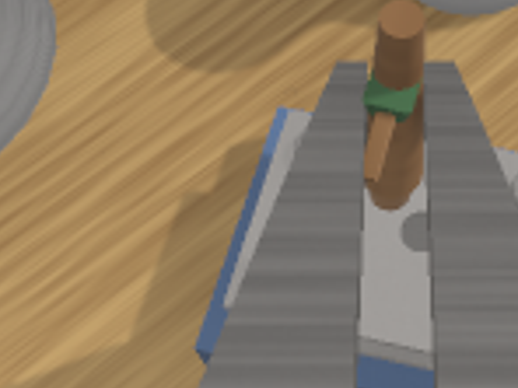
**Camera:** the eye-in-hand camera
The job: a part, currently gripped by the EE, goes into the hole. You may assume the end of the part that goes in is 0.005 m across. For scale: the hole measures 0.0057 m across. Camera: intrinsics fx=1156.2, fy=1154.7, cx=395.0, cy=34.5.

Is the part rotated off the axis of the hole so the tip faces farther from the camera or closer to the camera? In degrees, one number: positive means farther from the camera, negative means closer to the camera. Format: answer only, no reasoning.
1
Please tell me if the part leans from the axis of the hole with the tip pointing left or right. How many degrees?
left, 6°
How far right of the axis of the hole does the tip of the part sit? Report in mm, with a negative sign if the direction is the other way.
-3.3
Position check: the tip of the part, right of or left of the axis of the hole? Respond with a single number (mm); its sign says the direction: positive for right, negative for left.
-3.3
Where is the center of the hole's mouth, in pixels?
(421, 231)
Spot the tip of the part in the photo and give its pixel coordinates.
(389, 192)
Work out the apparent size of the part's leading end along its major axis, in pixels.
42 px
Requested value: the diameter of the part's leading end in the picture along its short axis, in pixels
38 px
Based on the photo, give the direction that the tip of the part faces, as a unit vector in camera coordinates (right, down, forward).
[-0.03, 0.54, 0.84]
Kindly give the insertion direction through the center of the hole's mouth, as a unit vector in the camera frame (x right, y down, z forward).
[0.06, 0.54, 0.84]
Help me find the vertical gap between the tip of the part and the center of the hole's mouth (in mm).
12.1 mm
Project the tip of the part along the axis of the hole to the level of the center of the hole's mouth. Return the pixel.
(396, 232)
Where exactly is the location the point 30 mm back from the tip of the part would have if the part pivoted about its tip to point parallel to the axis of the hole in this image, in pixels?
(368, 62)
